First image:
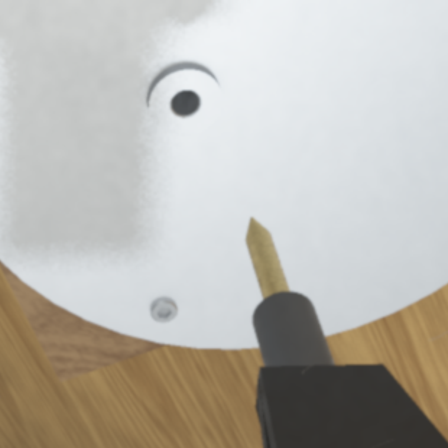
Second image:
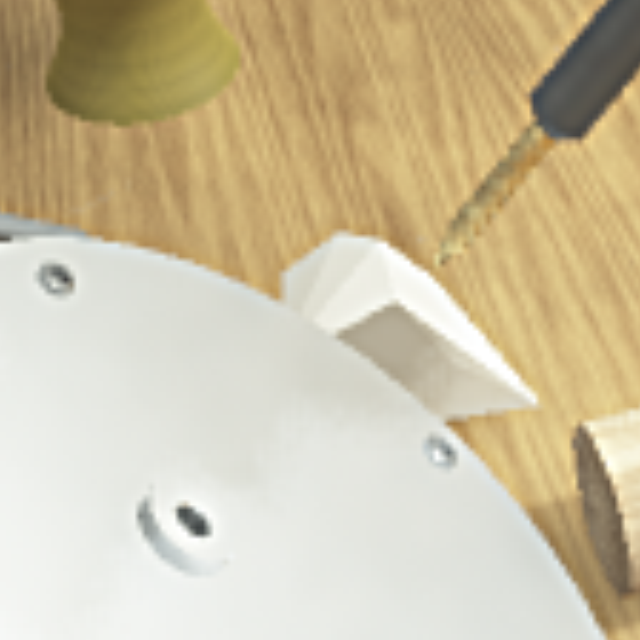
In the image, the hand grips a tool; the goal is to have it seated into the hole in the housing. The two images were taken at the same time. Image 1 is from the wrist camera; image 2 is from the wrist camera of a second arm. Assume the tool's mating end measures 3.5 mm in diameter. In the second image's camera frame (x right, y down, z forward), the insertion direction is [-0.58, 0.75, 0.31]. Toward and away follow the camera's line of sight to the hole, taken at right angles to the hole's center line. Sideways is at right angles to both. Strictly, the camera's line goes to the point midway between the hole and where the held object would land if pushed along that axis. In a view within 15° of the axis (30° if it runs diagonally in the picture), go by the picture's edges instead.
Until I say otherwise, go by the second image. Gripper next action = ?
Move the tool 3 mm left and 4 mm closer to the camera. Then push it straight in.
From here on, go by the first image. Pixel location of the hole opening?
(185, 103)
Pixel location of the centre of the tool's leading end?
(251, 218)
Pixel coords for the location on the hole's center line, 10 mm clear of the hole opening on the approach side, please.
(193, 132)
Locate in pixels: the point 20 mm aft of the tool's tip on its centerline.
(278, 301)
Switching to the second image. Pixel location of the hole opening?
(194, 519)
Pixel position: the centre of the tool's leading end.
(433, 266)
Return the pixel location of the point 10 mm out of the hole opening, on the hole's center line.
(241, 461)
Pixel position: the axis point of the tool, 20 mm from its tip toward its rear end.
(539, 137)
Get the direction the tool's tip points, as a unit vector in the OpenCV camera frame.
[-0.58, 0.75, 0.31]
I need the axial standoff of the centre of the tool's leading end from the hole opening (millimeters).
42
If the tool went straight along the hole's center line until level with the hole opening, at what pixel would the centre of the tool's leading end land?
(225, 520)
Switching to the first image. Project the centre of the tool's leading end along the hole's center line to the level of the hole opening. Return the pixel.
(208, 83)
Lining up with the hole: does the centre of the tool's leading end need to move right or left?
Left
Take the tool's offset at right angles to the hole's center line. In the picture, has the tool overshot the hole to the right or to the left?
It has overshot to the right.
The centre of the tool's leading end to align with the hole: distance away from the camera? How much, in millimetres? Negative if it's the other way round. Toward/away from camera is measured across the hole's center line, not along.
2
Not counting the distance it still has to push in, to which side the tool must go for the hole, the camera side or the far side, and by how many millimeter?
To the far side, 2 mm.
